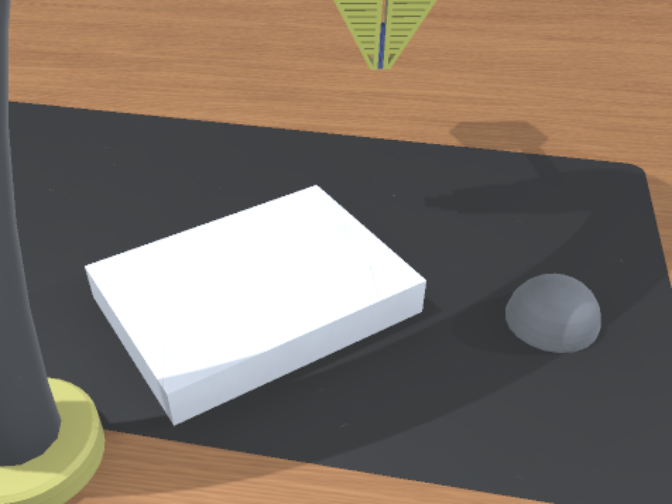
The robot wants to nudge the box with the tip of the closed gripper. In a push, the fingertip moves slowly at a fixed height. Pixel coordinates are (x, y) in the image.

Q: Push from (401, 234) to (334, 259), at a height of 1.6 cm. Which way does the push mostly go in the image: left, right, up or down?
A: left

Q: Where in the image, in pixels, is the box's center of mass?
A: (254, 289)

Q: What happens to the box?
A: It slides along with almost no turn.
